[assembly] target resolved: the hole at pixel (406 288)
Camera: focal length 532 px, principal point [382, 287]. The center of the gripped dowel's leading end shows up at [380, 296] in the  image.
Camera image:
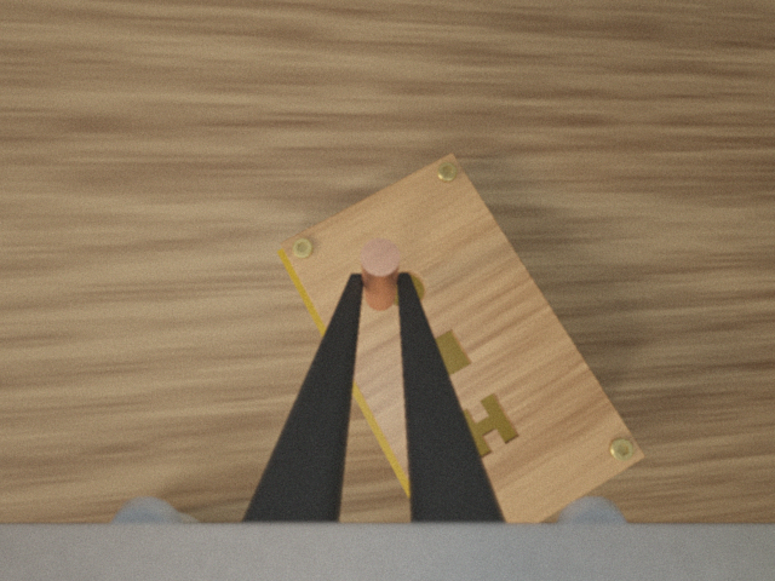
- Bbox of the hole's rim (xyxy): [387, 270, 424, 306]
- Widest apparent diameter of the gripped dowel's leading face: 30 px
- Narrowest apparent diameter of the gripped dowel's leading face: 29 px
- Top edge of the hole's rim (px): [406, 270]
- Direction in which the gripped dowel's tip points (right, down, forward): [0.00, 0.25, 0.97]
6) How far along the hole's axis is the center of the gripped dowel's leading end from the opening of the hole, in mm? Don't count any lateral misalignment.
Unclear when looking along the axis: probably 0 to 18 mm. A side view would help.
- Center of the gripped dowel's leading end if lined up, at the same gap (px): [407, 280]
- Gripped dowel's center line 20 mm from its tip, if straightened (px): [379, 280]
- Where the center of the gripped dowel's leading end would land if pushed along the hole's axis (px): [380, 303]
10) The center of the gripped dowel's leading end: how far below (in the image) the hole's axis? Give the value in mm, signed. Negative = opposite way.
4.7
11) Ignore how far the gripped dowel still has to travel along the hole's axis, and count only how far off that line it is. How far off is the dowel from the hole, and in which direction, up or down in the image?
4.7 mm down
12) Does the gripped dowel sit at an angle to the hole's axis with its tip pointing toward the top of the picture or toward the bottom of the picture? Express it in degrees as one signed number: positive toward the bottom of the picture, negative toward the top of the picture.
2
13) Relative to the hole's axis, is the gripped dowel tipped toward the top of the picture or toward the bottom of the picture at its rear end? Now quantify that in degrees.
2° up
